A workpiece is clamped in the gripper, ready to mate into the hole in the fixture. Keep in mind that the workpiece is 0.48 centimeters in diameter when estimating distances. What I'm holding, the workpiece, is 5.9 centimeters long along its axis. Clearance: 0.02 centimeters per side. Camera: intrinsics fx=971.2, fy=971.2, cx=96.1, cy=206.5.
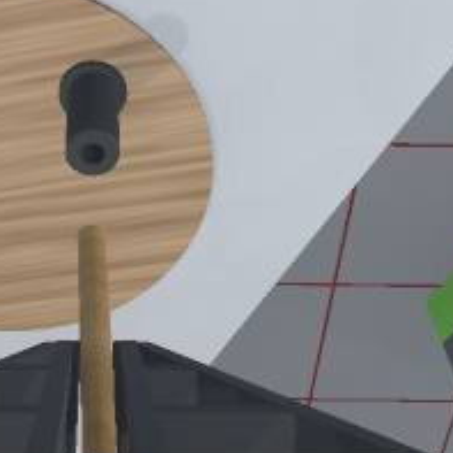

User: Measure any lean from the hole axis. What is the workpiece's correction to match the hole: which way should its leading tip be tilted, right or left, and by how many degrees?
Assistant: Right, 2 degrees

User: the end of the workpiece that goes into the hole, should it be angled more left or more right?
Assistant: right

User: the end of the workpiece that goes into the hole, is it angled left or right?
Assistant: left

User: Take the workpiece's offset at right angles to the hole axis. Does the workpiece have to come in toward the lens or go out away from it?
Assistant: out

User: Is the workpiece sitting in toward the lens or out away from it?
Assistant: in

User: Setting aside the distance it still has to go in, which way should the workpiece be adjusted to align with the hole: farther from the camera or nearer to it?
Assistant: Farther
